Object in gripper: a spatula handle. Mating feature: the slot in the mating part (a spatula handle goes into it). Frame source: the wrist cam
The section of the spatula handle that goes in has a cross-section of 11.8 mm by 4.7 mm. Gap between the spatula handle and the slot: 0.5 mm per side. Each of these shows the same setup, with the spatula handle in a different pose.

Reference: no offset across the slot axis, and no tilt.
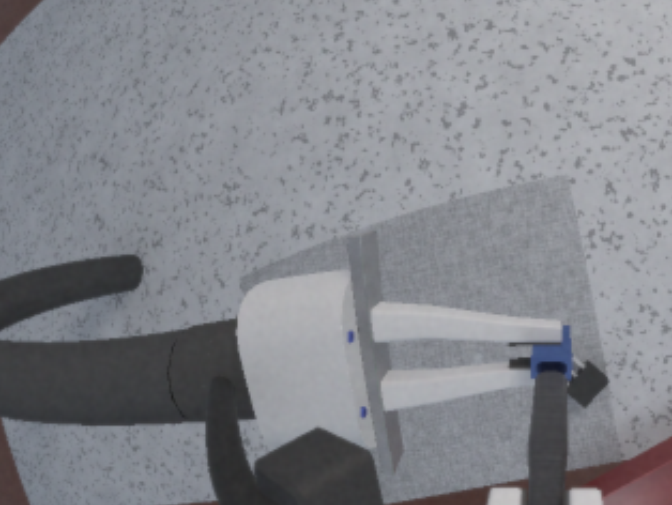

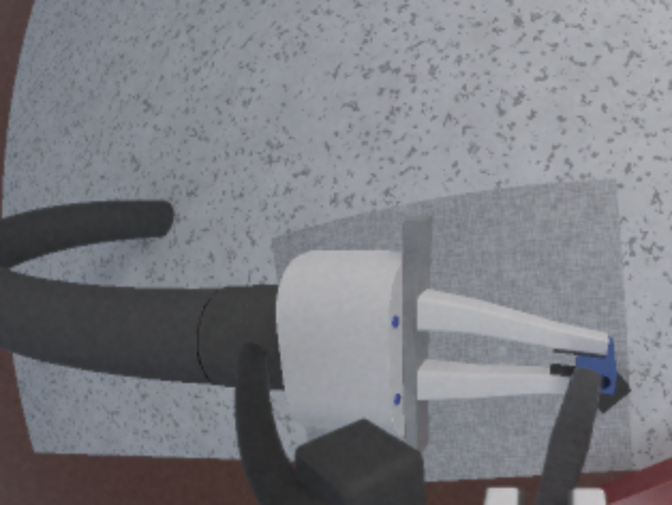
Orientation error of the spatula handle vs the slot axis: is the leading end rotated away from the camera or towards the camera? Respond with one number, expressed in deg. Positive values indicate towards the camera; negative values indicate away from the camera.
+1
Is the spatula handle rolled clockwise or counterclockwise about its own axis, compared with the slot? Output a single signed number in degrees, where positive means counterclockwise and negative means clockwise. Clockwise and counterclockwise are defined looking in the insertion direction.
-9
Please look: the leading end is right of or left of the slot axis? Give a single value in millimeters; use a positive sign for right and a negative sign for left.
-2.4
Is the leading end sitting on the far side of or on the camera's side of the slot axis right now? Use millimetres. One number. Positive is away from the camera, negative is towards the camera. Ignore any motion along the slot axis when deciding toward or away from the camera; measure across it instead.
-5.8

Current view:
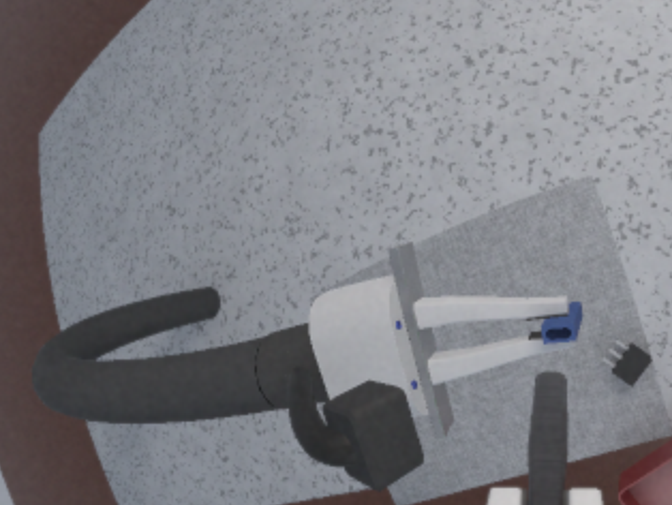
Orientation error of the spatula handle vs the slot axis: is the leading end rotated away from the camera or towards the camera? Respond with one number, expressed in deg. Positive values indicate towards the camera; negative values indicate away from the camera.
-2
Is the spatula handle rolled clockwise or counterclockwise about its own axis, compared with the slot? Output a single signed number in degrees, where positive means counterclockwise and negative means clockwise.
-9
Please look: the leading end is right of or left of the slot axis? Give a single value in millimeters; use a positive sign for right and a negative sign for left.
+3.4
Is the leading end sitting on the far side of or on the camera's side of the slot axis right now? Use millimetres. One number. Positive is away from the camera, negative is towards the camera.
-1.7

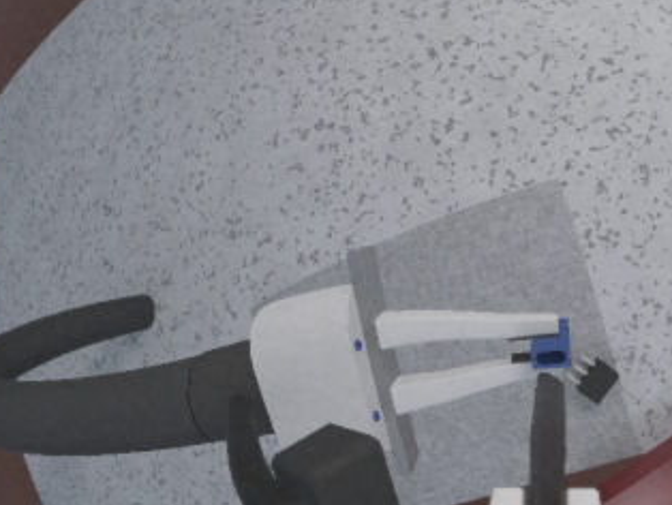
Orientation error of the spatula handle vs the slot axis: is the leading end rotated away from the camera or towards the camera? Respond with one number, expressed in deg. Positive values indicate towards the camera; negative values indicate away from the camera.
0
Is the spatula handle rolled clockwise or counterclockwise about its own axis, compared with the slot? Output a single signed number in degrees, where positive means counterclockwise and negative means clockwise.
-36
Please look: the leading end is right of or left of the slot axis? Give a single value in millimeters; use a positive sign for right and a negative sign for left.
+0.6
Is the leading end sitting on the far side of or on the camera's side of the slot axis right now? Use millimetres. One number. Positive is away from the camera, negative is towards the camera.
+2.7

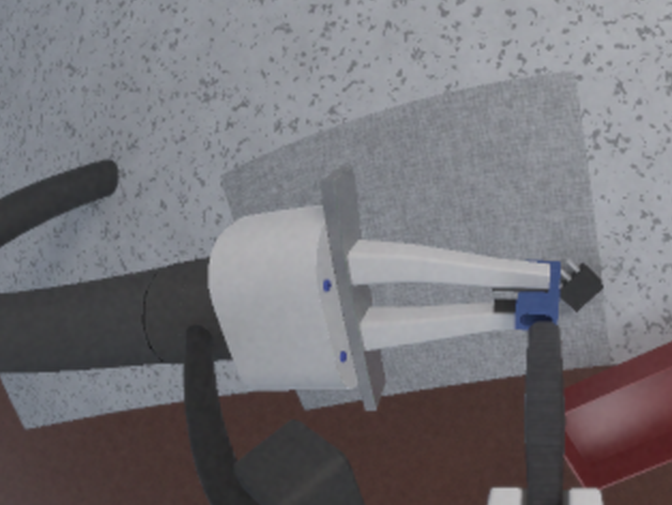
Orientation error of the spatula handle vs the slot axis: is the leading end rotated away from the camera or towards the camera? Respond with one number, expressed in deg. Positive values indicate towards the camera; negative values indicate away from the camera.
-2
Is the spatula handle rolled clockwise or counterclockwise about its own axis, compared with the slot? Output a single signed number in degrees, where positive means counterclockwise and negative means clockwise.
+3
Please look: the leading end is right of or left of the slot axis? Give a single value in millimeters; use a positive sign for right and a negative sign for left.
+3.1
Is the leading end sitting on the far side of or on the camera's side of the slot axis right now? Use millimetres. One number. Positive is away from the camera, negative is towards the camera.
-3.0

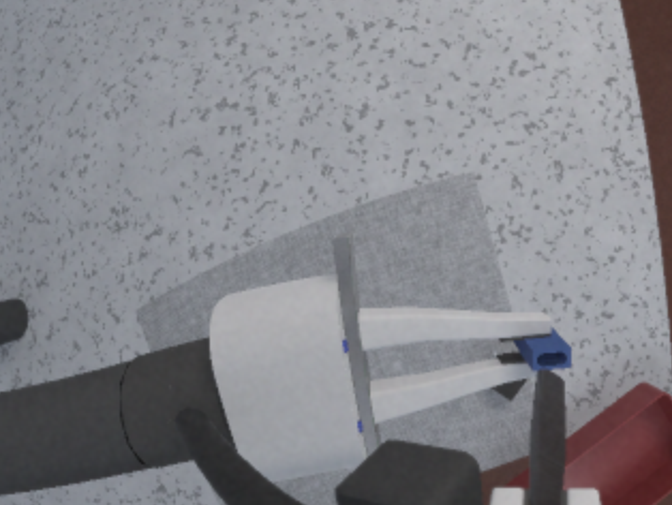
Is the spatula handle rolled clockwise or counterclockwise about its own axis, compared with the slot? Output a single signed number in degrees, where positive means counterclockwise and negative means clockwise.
-30
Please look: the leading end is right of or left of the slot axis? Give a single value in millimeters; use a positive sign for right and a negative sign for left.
-4.0
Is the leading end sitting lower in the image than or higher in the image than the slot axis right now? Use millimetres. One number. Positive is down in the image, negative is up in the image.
+1.5

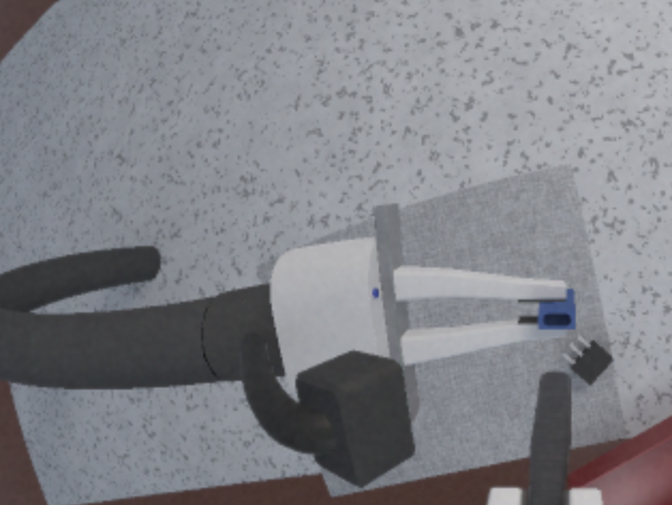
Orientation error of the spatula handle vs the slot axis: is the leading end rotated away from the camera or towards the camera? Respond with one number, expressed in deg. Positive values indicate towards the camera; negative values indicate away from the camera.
0
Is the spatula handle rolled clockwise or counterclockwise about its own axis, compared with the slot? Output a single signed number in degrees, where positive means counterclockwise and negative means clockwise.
-1
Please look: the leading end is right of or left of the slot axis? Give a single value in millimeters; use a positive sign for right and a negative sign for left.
+0.7
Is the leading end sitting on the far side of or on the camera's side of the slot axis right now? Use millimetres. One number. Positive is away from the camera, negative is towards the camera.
+12.3

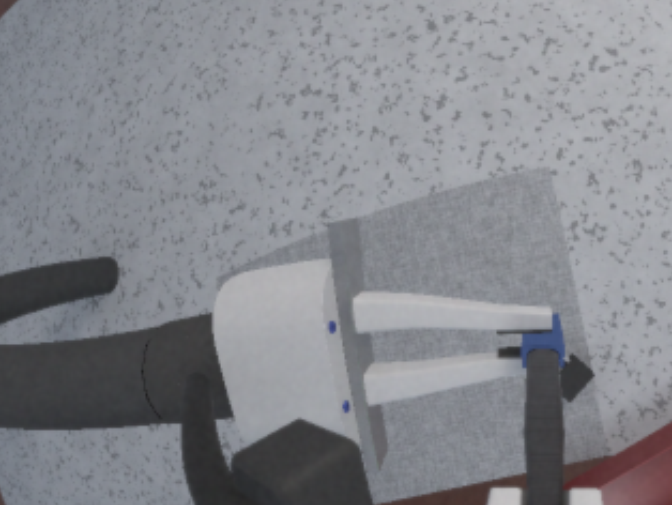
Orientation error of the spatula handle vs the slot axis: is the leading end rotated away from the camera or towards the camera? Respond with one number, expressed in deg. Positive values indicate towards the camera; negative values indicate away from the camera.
+6
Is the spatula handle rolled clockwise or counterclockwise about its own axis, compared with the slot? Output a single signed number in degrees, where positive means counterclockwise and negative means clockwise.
0
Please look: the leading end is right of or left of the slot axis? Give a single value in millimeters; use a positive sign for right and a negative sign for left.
-0.1
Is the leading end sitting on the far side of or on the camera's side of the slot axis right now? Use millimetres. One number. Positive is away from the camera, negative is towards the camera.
-2.0
